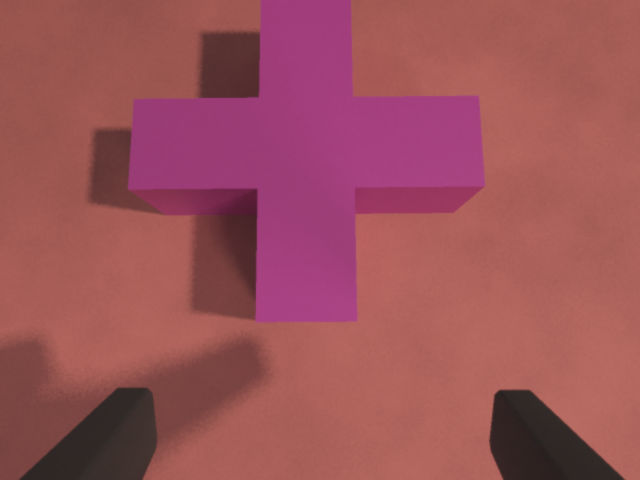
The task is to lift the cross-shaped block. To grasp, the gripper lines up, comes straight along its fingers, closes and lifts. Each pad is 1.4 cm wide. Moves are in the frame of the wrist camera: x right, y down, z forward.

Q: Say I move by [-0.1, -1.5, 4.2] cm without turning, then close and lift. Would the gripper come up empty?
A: No
